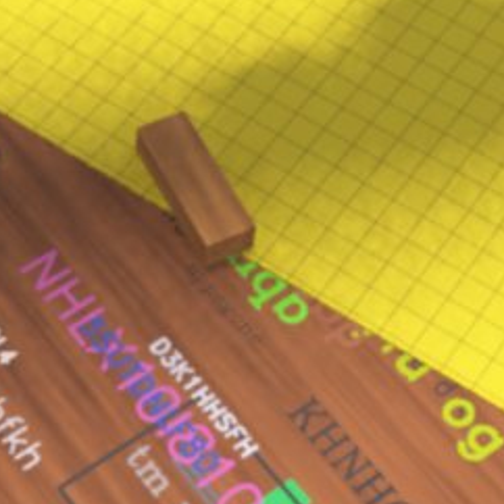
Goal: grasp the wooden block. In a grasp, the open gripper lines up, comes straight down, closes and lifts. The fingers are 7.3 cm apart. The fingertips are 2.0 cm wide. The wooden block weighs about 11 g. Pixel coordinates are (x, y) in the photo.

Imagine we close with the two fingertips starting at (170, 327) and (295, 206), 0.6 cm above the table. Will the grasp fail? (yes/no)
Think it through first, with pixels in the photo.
Way in: clear.
The fingers overlap it by 0.8 cm from their tips.
They meet a corner or a slope.
That's too steep for friction to hold.
Answer: yes
